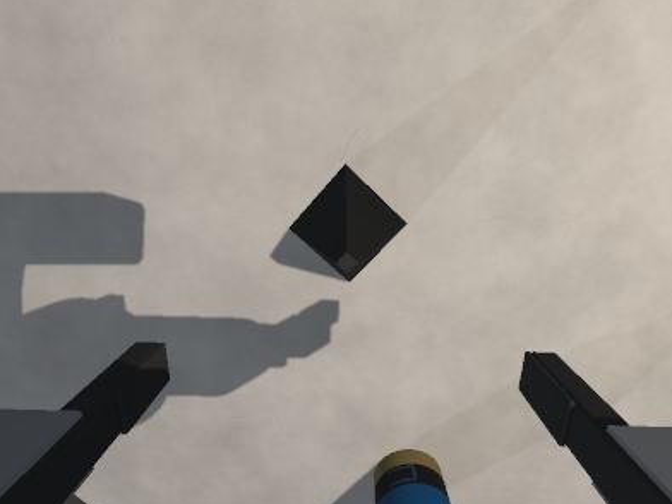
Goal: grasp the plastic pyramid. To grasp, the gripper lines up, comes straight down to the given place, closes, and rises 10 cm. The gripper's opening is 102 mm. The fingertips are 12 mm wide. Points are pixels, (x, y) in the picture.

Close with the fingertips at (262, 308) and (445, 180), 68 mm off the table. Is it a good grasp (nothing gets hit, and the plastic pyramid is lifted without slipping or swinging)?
Yes
